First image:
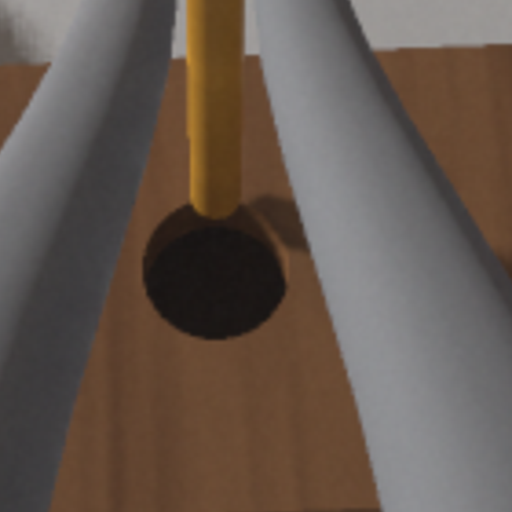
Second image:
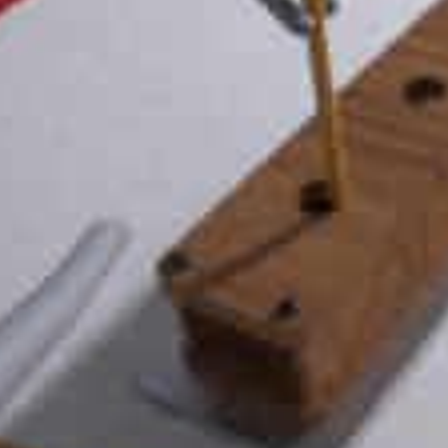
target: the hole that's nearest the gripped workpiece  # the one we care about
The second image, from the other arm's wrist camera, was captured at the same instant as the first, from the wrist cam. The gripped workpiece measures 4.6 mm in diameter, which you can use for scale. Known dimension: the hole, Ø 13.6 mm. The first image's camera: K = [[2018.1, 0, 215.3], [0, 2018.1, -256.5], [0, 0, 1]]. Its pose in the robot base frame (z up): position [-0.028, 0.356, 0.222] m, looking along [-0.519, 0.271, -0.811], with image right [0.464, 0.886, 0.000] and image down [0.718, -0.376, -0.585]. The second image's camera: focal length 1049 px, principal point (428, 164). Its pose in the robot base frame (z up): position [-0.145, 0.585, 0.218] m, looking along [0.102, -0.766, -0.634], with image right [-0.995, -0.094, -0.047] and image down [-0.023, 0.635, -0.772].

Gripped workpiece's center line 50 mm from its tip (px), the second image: (315, 28)
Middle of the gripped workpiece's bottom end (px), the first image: (215, 194)
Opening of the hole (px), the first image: (215, 267)
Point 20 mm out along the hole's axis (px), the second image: (310, 135)
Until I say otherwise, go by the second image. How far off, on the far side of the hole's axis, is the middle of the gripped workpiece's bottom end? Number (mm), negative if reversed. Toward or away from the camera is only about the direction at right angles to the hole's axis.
-4.1
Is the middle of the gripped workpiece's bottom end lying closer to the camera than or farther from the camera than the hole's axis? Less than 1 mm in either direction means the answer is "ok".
Closer
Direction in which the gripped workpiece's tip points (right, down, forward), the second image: [0.05, 0.77, 0.63]
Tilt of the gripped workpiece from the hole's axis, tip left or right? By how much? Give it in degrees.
0 degrees
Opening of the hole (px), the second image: (320, 197)
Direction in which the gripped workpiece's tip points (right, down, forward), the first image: [0.00, 0.59, 0.81]
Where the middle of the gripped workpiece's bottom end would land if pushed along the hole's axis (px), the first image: (215, 204)
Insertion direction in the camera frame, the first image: [0.00, 0.59, 0.81]
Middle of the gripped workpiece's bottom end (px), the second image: (338, 198)
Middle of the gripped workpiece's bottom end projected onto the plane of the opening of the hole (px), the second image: (339, 204)
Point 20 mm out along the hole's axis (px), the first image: (215, 178)
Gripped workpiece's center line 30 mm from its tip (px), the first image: (215, 44)
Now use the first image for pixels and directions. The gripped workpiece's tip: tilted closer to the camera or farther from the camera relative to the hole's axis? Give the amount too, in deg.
0 degrees
